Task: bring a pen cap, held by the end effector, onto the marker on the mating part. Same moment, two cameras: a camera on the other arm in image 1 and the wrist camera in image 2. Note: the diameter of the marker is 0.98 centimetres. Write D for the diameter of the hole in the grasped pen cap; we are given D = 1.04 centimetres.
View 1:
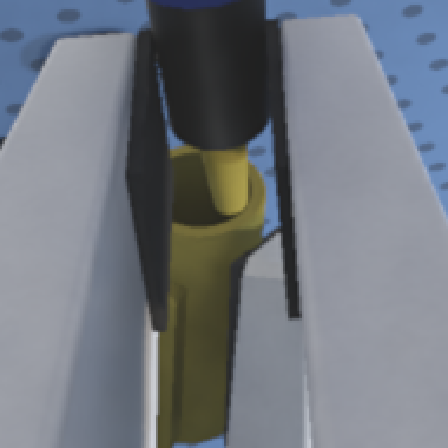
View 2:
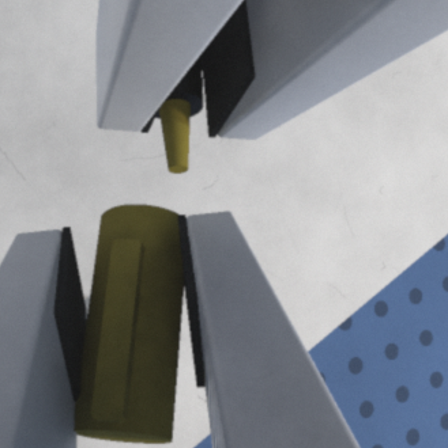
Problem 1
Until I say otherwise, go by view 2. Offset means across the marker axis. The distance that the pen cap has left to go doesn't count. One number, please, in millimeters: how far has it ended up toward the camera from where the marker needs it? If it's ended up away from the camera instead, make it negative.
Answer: -6 mm
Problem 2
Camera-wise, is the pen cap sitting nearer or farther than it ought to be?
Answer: farther
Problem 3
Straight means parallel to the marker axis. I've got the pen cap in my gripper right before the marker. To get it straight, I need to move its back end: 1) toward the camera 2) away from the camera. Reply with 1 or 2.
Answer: 2
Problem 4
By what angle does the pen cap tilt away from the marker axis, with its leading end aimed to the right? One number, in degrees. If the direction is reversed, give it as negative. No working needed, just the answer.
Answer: 7
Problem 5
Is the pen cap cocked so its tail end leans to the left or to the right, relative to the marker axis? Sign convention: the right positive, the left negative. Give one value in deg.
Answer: -7
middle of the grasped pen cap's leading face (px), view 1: (199,188)
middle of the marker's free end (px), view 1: (230,202)
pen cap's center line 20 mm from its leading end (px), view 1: (191,327)
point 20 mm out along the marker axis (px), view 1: (248,346)
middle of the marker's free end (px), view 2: (178,169)
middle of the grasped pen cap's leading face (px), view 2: (144,221)
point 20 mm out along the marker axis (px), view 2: (186,306)
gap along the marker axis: 5 mm
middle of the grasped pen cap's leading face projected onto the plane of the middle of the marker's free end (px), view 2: (143,187)
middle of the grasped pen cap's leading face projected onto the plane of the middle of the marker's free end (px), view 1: (193,147)
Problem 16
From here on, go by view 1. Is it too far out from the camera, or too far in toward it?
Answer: Too far out from the camera, 8 mm.
